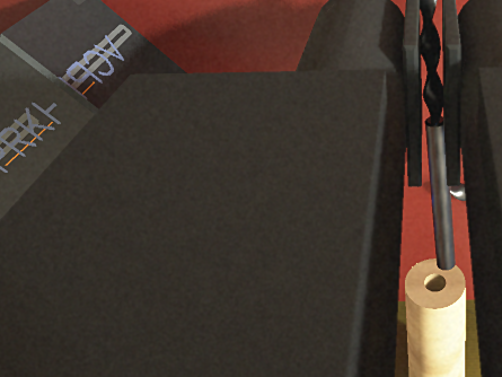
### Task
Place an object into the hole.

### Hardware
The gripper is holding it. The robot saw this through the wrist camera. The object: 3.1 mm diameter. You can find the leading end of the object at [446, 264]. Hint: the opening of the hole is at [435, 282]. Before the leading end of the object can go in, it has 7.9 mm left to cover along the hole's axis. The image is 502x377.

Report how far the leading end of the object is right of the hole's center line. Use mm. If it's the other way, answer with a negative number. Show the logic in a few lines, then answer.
Leading end at [446, 264], hole at [435, 282]
Gap along the axis ≈ 7.9 mm
Pushed straight in, it lands at [446, 300]
Its miss has a component of 11.1 px right
Scale that way ≈ 5.94 px/mm
Offset = 11.1 / 5.94 = 1.9 mm
Answer: 1.9
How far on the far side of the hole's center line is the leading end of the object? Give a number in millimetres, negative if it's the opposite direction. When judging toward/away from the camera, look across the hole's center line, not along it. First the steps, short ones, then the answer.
Leading end at [446, 264], hole at [435, 282]
Gap along the axis ≈ 7.9 mm
Pushed straight in, it lands at [446, 300]
Its miss has a component of 17.7 px towards the camera
Scale that way ≈ 5.0 px/mm
Offset = 17.7 / 5.0 = 3.5 mm
Answer: -3.5
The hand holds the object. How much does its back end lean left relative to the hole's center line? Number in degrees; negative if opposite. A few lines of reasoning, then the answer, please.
Leading end at [446, 264]
30 mm back along its center line: [433, 100]
If it were straight, that would be at [444, 105]
The difference has a component of 10.7 px left
At about 7.04 px/mm, that's 10.7 / 7.04 = 1.5 mm
Its back end leans asin(1.5 / 30) = 3° that way, so its leading end points right
Answer: 3
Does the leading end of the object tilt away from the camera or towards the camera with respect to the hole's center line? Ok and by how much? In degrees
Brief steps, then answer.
If it were straight, the object would be seen about 43° from end-on
It's seen about 46° from end-on
Its back end leans 46 - 43 = 3° away from the camera, so its leading end points towards the camera
Answer: towards, 3°
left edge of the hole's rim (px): [424, 282]
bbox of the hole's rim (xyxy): [424, 273, 445, 291]
